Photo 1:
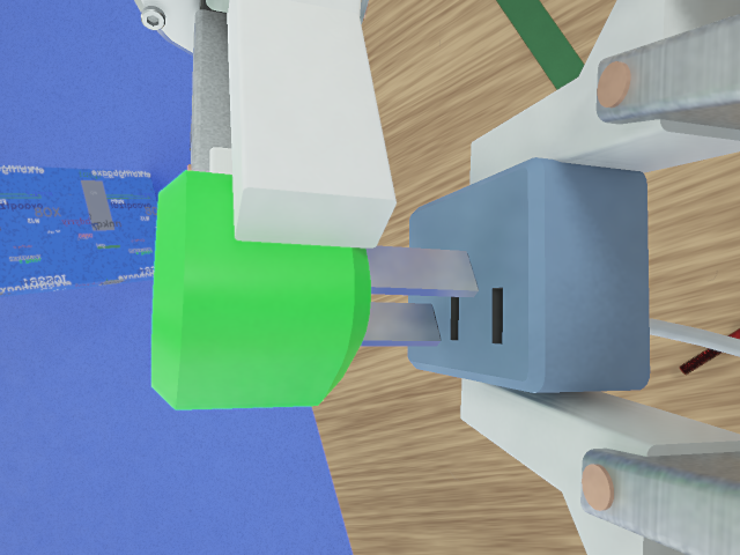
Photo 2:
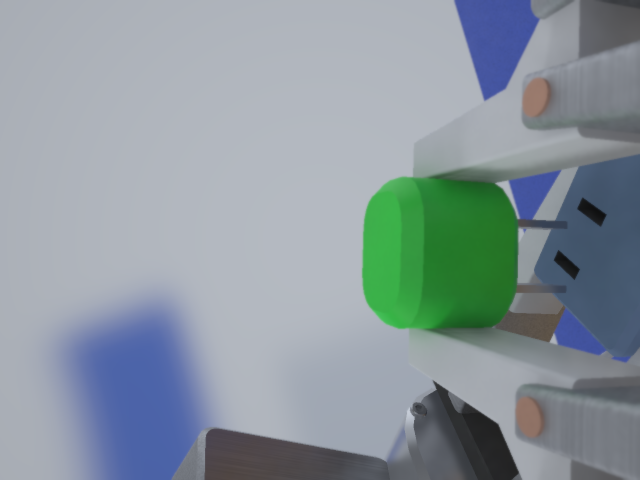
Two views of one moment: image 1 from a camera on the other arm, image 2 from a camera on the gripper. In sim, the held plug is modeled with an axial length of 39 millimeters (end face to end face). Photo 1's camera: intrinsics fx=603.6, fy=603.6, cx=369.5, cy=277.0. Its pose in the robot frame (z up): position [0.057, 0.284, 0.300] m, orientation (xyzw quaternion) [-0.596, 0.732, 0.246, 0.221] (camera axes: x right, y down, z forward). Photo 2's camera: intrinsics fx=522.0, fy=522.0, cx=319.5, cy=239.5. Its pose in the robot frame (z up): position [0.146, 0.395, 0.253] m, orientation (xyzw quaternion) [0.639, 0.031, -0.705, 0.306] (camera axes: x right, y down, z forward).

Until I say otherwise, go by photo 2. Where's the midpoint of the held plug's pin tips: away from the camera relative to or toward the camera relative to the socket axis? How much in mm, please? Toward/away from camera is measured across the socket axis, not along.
0.0 mm

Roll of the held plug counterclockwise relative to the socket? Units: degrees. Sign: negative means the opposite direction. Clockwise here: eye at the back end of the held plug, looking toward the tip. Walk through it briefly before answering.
Across its tip, its midline runs from (556, 291) to (557, 222)
Matched to the socket, that would run from (544, 285) to (571, 226)
So it's rolled about 32° counterclockwise
Final answer: 32

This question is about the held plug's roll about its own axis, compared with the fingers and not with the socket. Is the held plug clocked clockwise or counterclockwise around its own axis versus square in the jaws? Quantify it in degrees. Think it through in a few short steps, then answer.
Across its tip, its midline runs from (556, 291) to (557, 222)
Square in the fingers, that would run from (556, 291) to (557, 222)
So it's rolled about 0°
Final answer: 0°

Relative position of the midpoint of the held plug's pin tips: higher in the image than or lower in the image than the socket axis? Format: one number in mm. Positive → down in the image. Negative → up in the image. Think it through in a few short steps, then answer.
Tip at (557, 256), socket at (578, 238)
Gap along the axis ≈ 5.0 mm
Pushed straight in, it lands at (577, 257)
Its miss has a component of 18.6 px down in the image
Scale that way ≈ 4.85 px/mm
Offset = 18.6 / 4.85 = 3.8 mm
Final answer: 3.8
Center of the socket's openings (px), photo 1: (474, 315)
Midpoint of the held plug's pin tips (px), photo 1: (453, 300)
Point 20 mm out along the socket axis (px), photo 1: (341, 312)
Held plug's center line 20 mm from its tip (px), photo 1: (311, 296)
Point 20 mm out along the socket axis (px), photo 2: (493, 235)
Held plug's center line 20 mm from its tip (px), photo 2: (469, 254)
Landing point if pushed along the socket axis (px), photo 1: (486, 301)

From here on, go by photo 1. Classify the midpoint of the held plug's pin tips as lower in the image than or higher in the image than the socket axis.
Higher

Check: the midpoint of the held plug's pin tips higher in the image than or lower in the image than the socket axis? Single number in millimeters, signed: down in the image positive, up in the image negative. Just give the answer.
-2.0

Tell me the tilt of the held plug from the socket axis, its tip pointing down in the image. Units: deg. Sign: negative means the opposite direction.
0
